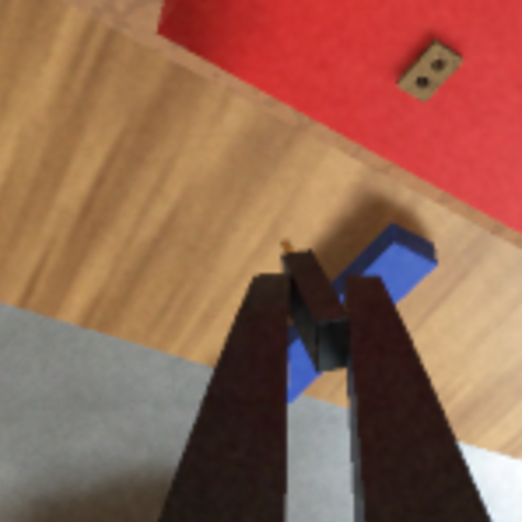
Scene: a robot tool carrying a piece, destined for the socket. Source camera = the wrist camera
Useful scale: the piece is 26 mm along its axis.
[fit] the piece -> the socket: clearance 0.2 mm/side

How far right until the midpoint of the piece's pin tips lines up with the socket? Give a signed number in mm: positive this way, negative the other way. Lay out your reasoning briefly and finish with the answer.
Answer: Leading end at [285, 253], socket at [430, 73]
Gap along the axis ≈ 8.8 mm
Pushed straight in, it lands at [286, 214]
Its miss has a component of 152.6 px left
Scale that way ≈ 6.72 px/mm
Offset = 152.6 / 6.72 = 22.7 mm
Final answer: +22.7
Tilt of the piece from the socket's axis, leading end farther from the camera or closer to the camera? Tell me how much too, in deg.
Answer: 15 degrees farther
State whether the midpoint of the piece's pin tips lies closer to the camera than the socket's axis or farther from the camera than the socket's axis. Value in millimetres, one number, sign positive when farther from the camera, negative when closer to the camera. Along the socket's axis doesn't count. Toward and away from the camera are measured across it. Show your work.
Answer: Leading end at [285, 253], socket at [430, 73]
Gap along the axis ≈ 8.8 mm
Pushed straight in, it lands at [286, 214]
Its miss has a component of 129.4 px farther from the camera
Scale that way ≈ 5.27 px/mm
Offset = 129.4 / 5.27 = 24.6 mm
Final answer: +24.6
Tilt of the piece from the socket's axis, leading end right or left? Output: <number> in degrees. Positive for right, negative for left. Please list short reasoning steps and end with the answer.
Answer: Leading end at [285, 253]
20 mm back along its center line: [321, 323]
If it were straight, that would be at [283, 357]
The difference has a component of 41.4 px right
At about 7.42 px/mm, that's 41.4 / 7.42 = 5.6 mm
Its back end leans asin(5.6 / 20) = 16° that way, so its leading end points left
Final answer: -16
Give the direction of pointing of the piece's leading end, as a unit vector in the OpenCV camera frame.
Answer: [-0.27, -0.43, 0.86]
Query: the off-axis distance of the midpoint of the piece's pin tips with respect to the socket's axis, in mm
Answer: 33.5
